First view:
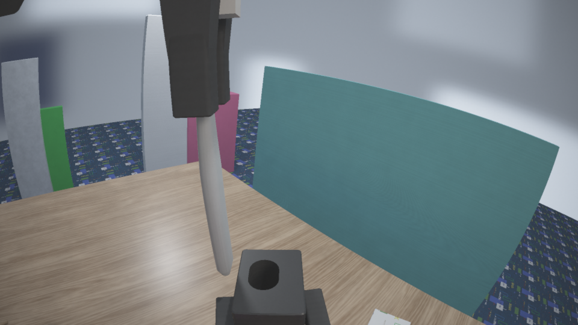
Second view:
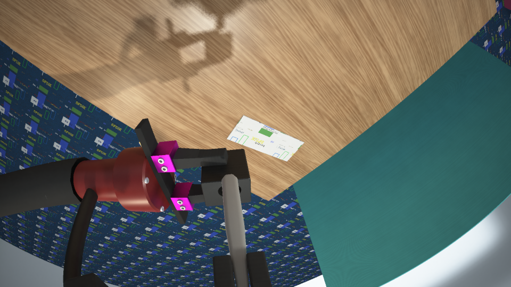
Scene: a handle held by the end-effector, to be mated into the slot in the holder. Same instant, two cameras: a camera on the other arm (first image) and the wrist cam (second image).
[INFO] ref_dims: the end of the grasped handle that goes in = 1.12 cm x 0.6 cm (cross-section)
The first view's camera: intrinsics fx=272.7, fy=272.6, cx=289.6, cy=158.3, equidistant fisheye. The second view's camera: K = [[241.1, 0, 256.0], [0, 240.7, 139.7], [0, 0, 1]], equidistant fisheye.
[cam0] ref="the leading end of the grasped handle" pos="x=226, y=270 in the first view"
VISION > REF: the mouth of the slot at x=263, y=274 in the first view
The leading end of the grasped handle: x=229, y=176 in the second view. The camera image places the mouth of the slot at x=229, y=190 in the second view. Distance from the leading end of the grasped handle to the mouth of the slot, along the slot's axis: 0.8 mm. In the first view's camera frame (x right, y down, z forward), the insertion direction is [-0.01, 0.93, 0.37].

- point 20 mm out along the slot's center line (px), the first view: x=261, y=236
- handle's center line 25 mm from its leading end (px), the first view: x=217, y=221
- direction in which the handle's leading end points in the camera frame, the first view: [0.00, 0.93, 0.37]
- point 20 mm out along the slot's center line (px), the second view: x=231, y=210
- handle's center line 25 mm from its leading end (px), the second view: x=232, y=202
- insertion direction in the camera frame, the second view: [-0.16, -0.55, 0.82]
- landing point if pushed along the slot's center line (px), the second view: x=229, y=175
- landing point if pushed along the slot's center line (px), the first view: x=226, y=271

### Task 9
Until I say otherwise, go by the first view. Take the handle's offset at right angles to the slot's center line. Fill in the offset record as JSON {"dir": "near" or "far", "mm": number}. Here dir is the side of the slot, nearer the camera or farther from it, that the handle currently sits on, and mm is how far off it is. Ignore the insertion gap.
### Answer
{"dir": "far", "mm": 4.0}

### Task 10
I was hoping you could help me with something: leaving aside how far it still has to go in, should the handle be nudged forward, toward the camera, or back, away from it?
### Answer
forward

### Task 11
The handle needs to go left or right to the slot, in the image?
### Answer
Right

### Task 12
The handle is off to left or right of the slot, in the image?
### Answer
Left

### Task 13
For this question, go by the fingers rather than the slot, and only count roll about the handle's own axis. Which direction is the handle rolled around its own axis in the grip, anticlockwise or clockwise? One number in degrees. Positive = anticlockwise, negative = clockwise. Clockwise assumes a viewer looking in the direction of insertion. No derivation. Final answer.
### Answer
0
